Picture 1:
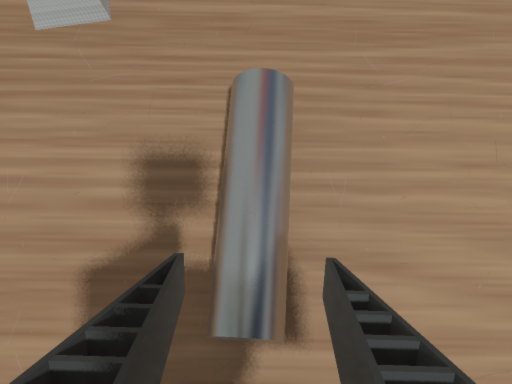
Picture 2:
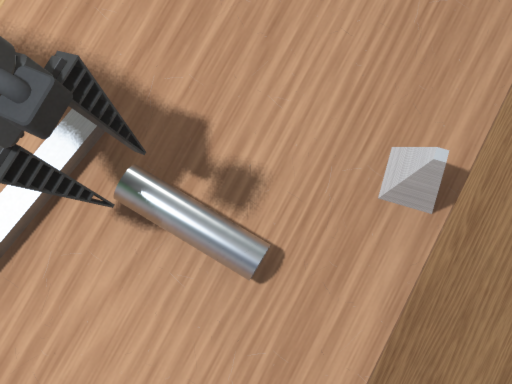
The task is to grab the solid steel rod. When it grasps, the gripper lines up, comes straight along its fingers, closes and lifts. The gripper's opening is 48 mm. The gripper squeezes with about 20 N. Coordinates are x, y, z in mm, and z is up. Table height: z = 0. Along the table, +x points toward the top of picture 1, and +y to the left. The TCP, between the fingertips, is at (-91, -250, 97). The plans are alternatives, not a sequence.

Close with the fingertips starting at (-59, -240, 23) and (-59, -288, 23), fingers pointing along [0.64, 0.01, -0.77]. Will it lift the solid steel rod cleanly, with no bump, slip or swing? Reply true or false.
false

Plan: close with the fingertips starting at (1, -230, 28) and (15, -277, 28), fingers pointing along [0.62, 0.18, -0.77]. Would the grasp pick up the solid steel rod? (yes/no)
no

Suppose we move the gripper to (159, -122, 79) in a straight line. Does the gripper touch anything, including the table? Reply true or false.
true
